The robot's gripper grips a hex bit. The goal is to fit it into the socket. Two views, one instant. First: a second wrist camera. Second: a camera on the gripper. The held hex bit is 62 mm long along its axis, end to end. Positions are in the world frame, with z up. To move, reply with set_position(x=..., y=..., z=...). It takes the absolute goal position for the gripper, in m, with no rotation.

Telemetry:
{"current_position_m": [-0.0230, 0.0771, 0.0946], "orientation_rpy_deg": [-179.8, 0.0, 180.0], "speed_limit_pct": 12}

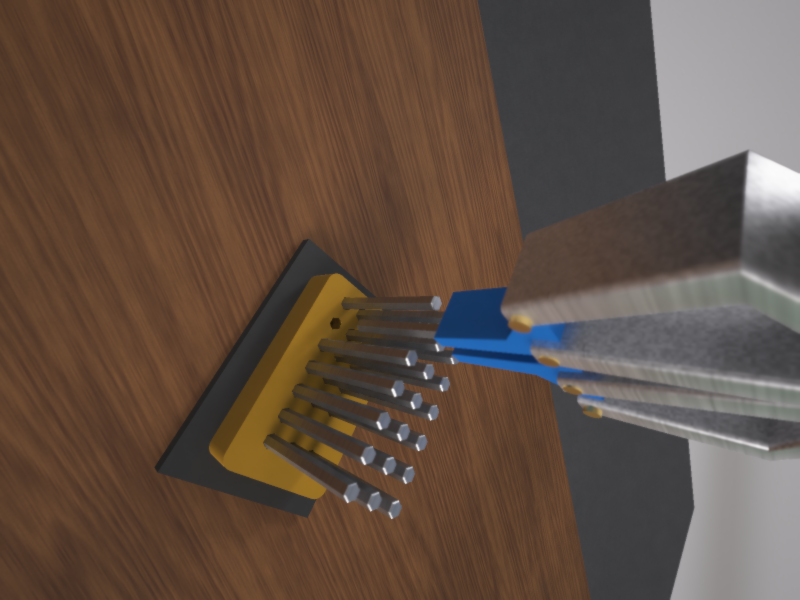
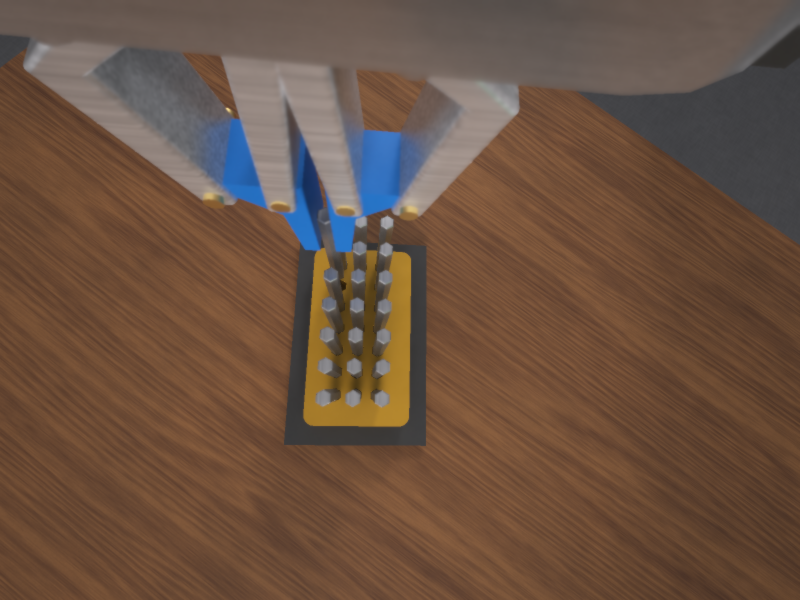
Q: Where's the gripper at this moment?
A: [-0.0230, 0.0771, 0.0946]
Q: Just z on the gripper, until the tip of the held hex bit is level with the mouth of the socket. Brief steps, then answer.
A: Now at [-0.0230, 0.0771, 0.0946]
Move by [0.0000, 0.0000, -0.0192]
x: -0.0230 + 0.0000 = -0.0230
y: 0.0771 + 0.0000 = 0.0771
z: 0.0946 - 0.0192 = 0.0754
=> set_position(x=-0.0230, y=0.0771, z=0.0754)
